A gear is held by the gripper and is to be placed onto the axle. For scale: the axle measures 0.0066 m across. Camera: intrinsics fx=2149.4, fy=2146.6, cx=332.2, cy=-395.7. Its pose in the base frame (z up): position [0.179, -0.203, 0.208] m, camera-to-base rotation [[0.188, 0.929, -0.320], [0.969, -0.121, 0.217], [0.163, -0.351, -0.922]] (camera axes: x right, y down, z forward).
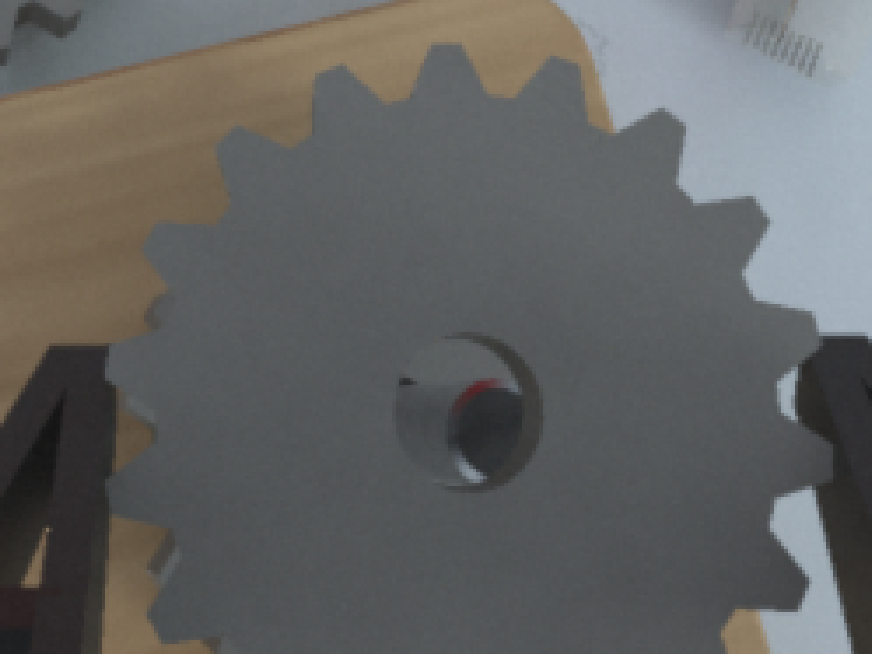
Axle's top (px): (498, 432)
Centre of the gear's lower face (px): (454, 411)
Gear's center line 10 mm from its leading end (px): (467, 411)
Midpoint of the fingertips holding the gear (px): (458, 374)
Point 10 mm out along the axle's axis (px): (537, 433)
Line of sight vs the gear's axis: 4.4°
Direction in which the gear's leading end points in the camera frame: [-0.02, 0.35, 0.94]
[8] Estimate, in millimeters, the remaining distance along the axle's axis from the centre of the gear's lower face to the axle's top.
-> Hard to tell when looking along the axis: about 0 to 11 mm. A look from the side would settle it.
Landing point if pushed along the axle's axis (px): (440, 411)
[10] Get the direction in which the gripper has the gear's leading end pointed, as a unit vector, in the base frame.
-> [0.02, 0.14, -0.99]
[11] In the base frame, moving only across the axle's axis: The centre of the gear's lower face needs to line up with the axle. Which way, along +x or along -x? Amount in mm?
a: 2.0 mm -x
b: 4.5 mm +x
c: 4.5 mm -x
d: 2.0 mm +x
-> d
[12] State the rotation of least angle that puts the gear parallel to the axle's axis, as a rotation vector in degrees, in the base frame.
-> [-8, 1, 0]
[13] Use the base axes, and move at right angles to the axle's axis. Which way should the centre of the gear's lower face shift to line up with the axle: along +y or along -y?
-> +y
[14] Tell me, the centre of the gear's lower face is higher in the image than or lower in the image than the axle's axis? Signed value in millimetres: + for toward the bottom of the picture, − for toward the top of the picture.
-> -1.3
